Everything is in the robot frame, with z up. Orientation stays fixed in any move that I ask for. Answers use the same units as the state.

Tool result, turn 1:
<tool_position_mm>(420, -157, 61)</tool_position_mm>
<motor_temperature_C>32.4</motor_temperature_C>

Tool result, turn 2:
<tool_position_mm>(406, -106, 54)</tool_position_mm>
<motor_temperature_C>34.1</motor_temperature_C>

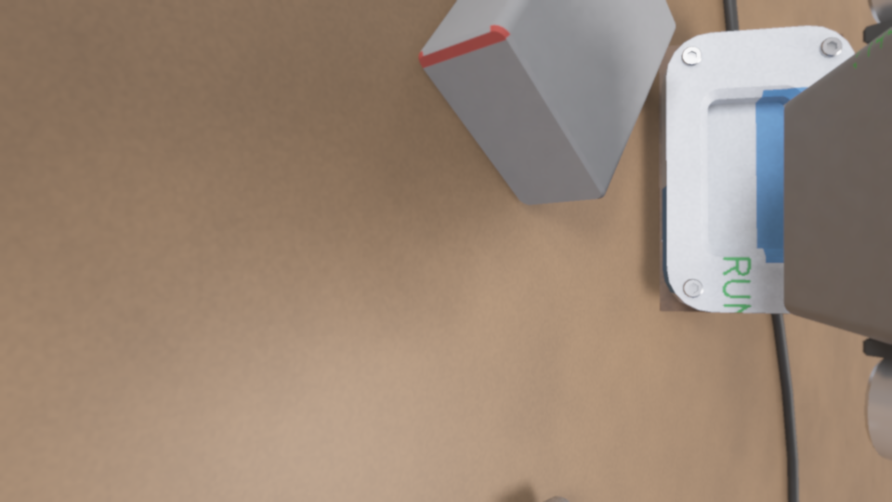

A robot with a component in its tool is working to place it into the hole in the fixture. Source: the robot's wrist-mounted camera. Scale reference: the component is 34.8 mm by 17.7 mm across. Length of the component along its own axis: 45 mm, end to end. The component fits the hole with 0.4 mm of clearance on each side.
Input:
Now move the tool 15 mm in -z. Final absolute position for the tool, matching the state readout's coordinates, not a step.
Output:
(406, -106, 39)
